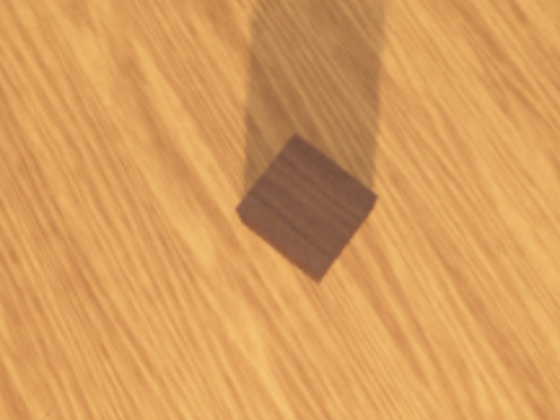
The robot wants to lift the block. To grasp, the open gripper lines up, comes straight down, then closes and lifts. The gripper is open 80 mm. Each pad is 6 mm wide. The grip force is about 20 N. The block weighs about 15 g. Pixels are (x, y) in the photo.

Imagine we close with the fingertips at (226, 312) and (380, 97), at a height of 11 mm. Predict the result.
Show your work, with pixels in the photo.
Way in: clear.
The fingers overlap it by 19 mm from their tips.
Width at the pads: 27 mm
Once gripped, the pads press on it head-on.
Weight: about 15 g
Center of mass: (306, 209), 2 mm horizontally from the middle of where it's gripped
The pads can hold that.
Answer: It's held firmly, and lifts cleanly.
